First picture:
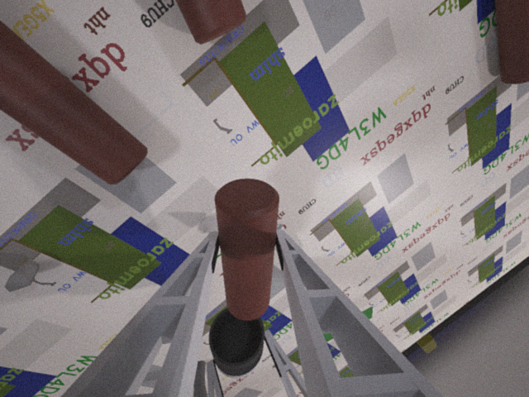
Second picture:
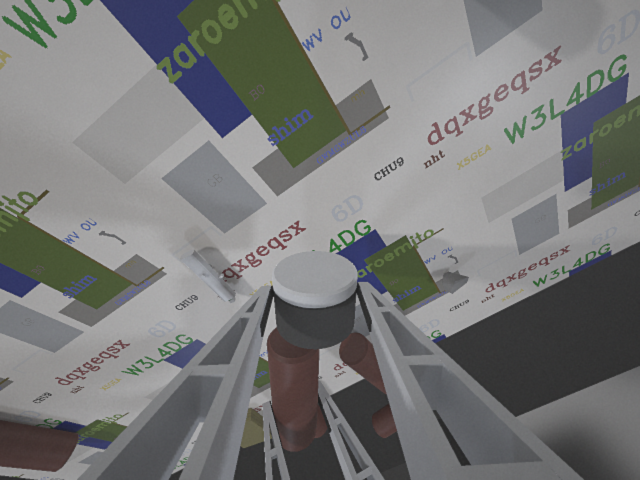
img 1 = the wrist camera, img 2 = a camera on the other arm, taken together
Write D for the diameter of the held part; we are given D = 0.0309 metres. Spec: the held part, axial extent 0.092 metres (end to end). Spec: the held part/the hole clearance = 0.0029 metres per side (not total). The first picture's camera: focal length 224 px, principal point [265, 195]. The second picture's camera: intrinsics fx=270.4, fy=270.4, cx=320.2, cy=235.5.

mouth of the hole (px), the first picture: [237, 332]
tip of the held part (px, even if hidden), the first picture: [248, 299]
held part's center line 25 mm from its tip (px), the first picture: [248, 278]
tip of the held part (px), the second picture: [293, 338]
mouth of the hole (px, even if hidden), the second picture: [315, 319]
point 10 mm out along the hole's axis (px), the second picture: [315, 334]
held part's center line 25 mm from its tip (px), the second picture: [294, 367]
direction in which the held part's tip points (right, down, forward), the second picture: [0.03, -0.89, -0.45]
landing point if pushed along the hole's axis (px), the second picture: [291, 308]
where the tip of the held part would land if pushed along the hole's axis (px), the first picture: [248, 313]
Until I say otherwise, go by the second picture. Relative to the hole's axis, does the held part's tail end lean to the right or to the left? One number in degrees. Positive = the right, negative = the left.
-1
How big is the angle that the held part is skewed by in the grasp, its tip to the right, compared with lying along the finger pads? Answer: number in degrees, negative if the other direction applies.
0
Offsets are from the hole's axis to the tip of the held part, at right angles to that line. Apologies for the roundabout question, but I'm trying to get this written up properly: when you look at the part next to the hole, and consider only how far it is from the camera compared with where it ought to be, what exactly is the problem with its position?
It's too far from the camera
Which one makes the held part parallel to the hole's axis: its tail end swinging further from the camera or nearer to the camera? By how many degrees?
nearer, 3 deg
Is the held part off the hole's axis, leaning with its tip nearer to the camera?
yes
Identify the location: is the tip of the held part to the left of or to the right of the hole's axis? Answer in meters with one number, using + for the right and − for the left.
-0.012
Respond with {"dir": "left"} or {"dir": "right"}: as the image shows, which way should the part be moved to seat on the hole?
{"dir": "right"}
